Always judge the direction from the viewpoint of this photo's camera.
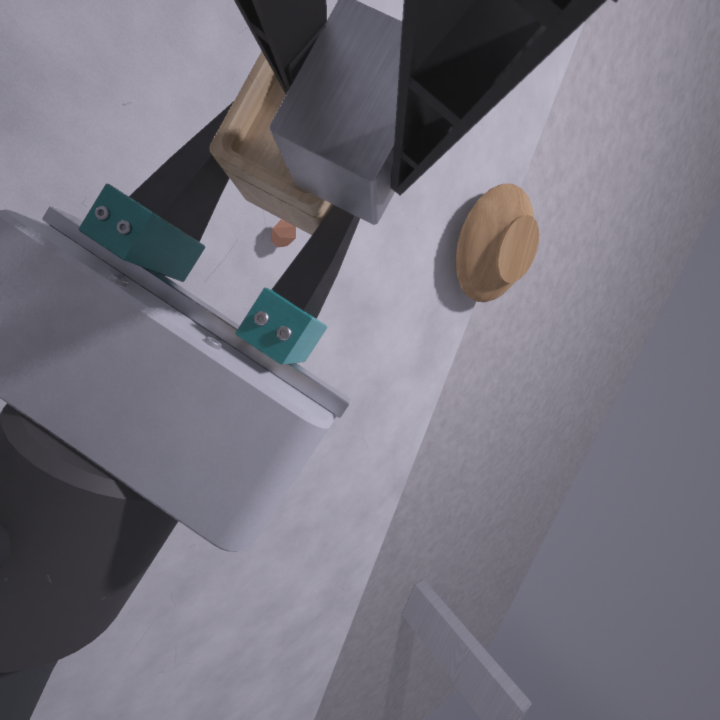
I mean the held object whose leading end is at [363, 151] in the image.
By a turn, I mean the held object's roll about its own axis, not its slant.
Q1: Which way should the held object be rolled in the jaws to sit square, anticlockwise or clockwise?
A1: clockwise
